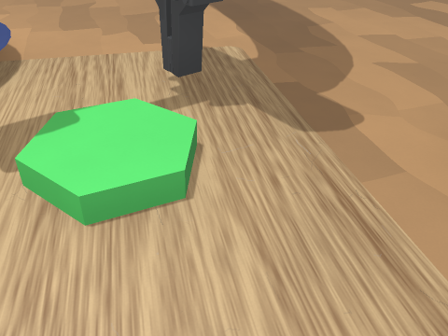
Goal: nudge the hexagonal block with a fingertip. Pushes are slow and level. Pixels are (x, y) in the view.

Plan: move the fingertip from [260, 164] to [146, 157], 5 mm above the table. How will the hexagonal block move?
It slides along with almost no turn.
